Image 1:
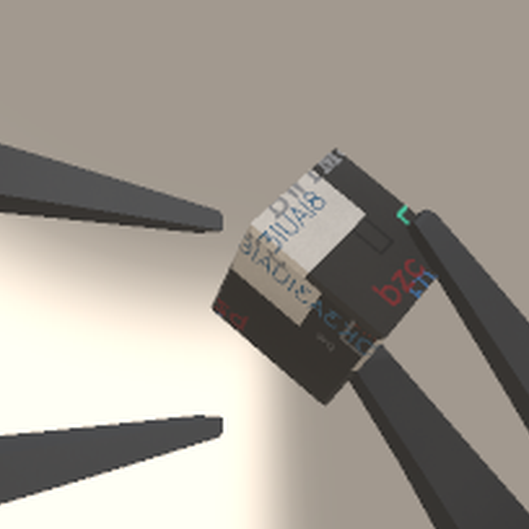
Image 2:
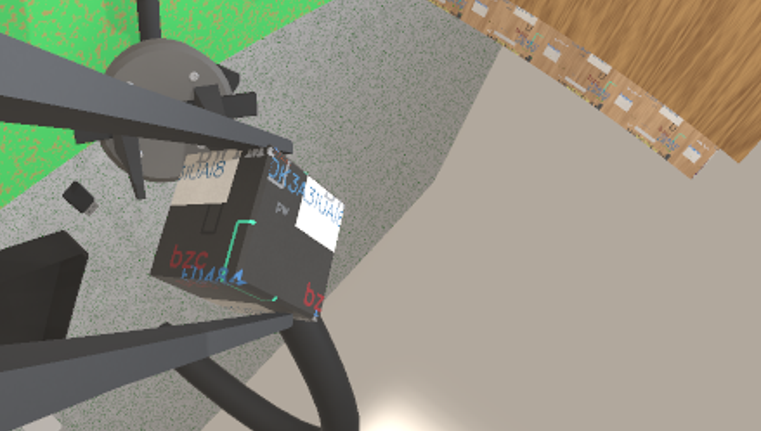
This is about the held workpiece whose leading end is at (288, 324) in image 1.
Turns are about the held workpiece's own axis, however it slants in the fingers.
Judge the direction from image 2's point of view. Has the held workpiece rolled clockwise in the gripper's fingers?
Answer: Yes

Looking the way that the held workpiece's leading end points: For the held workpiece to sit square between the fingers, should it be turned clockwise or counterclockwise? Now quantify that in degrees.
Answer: 22° counterclockwise

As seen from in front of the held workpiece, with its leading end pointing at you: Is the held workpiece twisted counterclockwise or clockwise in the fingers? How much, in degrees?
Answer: 22° counterclockwise

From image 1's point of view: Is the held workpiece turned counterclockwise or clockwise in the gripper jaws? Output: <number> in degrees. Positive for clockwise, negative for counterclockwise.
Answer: -22

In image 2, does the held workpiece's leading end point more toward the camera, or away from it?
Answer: Away
